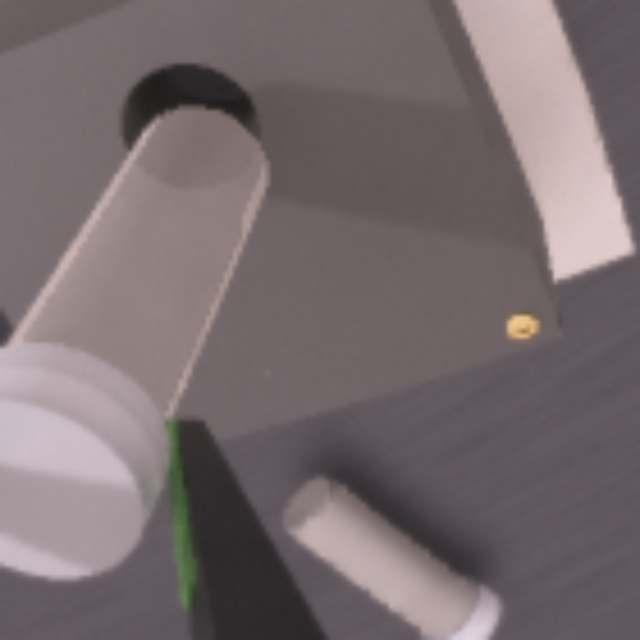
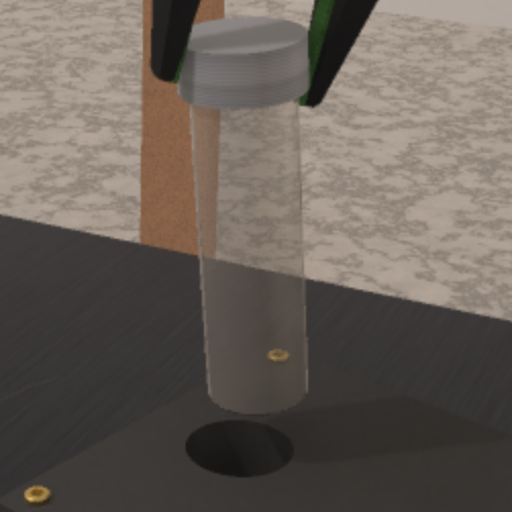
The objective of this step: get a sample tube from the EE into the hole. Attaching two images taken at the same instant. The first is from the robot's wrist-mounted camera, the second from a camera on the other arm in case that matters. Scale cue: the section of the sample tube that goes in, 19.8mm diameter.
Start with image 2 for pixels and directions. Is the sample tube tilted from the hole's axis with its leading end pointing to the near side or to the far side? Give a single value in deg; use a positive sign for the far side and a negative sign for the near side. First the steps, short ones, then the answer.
Leading end at (258, 392)
50 mm back along its center line: (246, 155)
If it were straight, that would be at (270, 152)
The difference has a component of 3.1 px to the near side
At about 1.75 px/mm, that's 3.1 / 1.75 = 1.8 mm
Its rear end leans asin(1.8 / 50) = 2° that way, so its leading end points to the far side
=> 2
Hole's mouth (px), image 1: (189, 128)
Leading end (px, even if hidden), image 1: (202, 165)
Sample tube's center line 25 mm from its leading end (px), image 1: (157, 253)
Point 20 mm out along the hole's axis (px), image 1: (168, 191)
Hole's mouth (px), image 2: (239, 447)
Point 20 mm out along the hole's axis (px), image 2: (243, 358)
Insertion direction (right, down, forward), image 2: [-0.03, 0.93, 0.36]
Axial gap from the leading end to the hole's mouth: 11.8 mm
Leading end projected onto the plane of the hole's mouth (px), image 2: (255, 443)
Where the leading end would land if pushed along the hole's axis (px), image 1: (212, 129)
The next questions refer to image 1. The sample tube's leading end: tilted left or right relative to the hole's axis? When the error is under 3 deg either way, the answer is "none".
Right
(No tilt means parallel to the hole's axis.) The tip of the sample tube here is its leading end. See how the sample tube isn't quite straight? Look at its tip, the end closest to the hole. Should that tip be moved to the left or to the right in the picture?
Left
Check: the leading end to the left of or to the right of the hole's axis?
Right
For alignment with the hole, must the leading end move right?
No
